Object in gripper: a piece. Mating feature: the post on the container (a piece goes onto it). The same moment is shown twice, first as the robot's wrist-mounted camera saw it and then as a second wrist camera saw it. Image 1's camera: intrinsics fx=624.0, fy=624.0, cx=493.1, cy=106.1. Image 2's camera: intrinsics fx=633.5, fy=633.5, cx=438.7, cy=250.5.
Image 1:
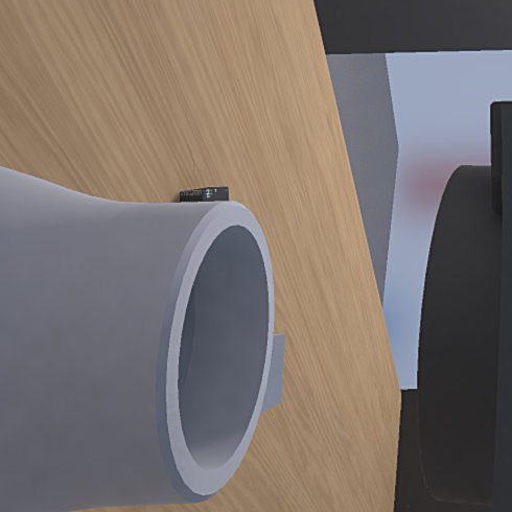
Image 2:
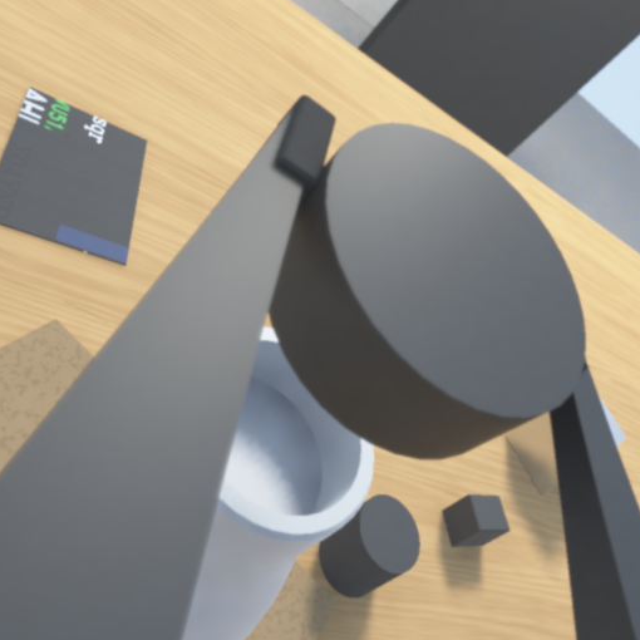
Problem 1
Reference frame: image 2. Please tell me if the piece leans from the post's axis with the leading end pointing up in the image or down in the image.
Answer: up

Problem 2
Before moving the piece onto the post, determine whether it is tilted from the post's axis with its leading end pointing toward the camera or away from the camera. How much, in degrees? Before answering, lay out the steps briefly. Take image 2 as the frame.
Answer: If it were straight, the piece would be seen about 57° from end-on
It's seen about 48° from end-on
Its rear end leans 57 - 48 = 9° toward the camera, so its leading end points away from the camera
=> away, 9°
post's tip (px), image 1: (231, 339)
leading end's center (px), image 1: (455, 319)
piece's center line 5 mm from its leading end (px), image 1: (489, 321)
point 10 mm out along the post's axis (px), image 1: (300, 337)
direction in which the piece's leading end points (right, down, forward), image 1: [-0.99, -0.02, 0.14]
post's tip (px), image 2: (286, 421)
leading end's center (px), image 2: (401, 310)
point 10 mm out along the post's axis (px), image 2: (319, 393)
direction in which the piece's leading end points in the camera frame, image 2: [-0.62, 0.51, 0.59]
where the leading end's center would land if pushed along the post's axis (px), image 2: (281, 412)
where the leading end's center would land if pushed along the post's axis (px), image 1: (232, 327)

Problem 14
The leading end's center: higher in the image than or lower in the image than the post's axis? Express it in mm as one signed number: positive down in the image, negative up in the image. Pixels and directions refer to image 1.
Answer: -1.7

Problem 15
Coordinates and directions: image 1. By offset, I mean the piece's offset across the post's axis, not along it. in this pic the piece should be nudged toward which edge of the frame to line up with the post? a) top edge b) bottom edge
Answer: b
